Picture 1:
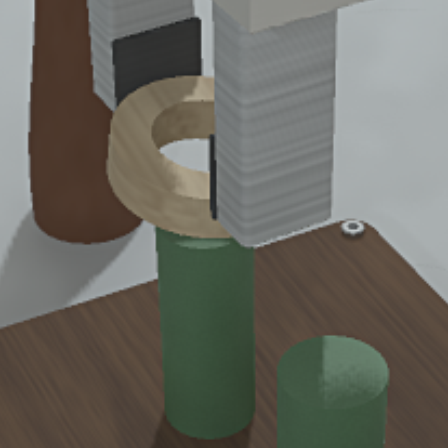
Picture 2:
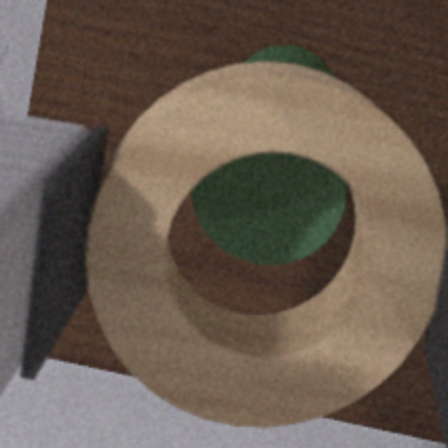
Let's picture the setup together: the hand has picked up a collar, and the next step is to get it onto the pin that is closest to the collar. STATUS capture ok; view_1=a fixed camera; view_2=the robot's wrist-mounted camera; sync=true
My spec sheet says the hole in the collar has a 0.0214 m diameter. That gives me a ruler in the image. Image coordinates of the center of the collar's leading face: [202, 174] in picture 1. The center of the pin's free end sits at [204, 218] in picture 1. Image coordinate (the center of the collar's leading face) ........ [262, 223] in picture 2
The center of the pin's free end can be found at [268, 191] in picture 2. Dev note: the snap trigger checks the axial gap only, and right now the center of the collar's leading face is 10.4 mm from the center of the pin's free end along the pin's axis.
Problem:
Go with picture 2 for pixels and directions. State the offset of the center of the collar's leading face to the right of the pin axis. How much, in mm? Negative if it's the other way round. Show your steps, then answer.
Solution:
Leading end at [262, 223], pin at [268, 191]
Gap along the axis ≈ 10.4 mm
Pushed straight on, it lands at [268, 191]
Its miss has a component of 0.0 px right
Scale that way ≈ 8.05 px/mm
Offset = 0.0 / 8.05 = 0.0 mm
Final answer: 0.0

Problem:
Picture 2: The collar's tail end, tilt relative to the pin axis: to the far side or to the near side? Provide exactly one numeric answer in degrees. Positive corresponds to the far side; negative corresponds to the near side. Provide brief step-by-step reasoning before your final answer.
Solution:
Leading end at [262, 223]
10 mm back along its center line: [271, 256]
If it were straight, that would be at [255, 260]
The difference has a component of 6.7 px to the near side
At about 9.46 px/mm, that's 6.7 / 9.46 = 0.7 mm
Its tail end leans asin(0.7 / 10) = 4° that way, so its leading end points to the far side
Final answer: -4
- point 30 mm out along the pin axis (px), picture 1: [200, 86]
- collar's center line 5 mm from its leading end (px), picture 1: [205, 154]
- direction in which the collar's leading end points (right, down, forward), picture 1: [-0.12, 0.72, 0.69]
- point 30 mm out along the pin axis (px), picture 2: [247, 306]
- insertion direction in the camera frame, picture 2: [0.04, -0.13, 0.99]
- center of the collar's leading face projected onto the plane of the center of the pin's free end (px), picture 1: [204, 218]

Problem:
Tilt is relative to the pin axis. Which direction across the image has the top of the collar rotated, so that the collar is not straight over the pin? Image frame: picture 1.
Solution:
Right

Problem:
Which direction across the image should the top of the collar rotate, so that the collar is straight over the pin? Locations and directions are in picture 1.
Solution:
Left

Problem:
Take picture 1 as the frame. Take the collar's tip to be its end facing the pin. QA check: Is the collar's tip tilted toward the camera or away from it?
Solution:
The tip is tilted 6° away from the camera.

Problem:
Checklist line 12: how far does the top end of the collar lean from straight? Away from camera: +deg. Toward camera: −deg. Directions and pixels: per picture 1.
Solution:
-6°
